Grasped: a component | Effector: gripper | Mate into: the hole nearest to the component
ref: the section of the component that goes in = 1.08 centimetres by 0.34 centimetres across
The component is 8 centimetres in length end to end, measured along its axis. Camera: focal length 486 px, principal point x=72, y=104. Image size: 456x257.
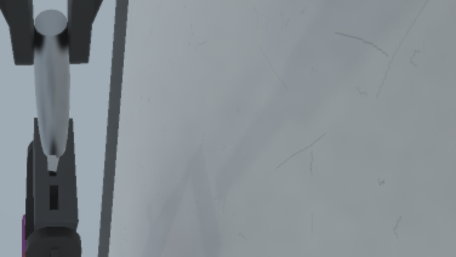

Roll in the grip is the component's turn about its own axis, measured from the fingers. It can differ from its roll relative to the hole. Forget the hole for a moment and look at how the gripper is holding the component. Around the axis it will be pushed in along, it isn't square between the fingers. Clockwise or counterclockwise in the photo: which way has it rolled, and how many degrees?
clockwise, 12 degrees
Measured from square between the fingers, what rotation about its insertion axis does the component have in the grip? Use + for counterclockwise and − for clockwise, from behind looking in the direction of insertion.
-12°
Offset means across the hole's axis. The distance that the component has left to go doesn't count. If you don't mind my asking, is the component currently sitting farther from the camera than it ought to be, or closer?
closer
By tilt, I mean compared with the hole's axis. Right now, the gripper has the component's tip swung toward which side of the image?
Right
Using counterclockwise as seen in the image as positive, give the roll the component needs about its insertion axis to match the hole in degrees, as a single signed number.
12
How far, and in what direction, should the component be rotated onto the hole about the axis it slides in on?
12 degrees counterclockwise
